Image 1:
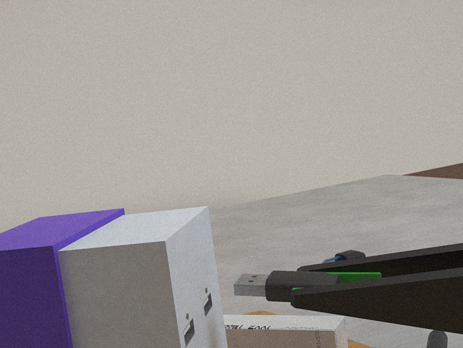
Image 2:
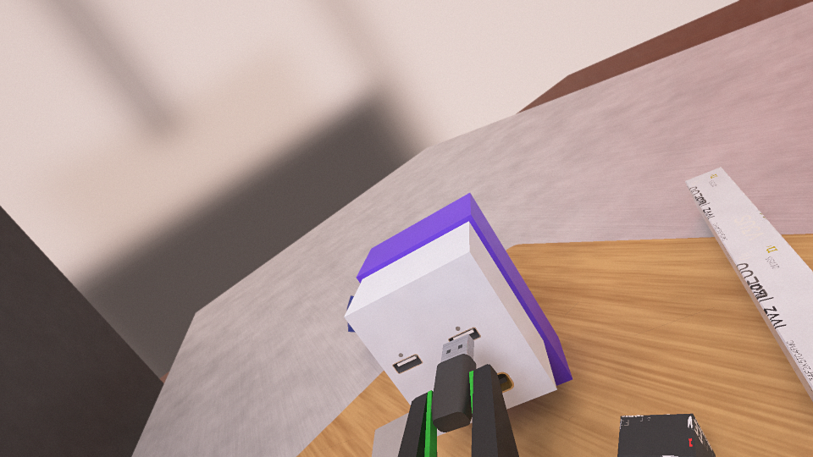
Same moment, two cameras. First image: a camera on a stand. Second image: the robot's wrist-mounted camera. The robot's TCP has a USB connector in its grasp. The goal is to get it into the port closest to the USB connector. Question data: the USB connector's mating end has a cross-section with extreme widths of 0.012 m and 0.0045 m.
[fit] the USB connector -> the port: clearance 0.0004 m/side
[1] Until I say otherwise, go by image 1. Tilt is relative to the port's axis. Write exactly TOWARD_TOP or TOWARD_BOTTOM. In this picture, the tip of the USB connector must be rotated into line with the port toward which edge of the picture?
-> TOWARD_BOTTOM
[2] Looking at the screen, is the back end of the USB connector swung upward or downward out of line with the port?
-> downward
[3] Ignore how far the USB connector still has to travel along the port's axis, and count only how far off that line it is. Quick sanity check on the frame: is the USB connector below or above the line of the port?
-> Above
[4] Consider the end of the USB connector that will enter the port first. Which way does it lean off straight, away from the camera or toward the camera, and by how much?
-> Away from the camera, 4°
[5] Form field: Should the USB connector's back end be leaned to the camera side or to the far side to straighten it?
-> The back end should be leaned 4° to the far side.
